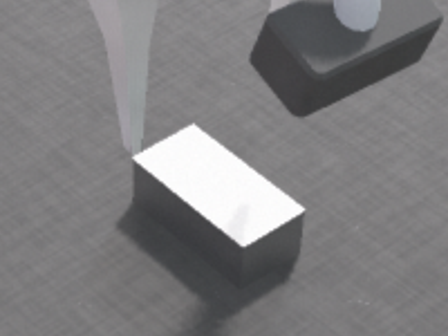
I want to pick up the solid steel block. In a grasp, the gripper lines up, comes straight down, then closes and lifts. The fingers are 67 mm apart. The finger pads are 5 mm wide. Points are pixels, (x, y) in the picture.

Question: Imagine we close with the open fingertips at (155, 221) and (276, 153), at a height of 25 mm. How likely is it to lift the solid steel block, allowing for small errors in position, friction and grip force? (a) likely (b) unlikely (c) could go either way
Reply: c
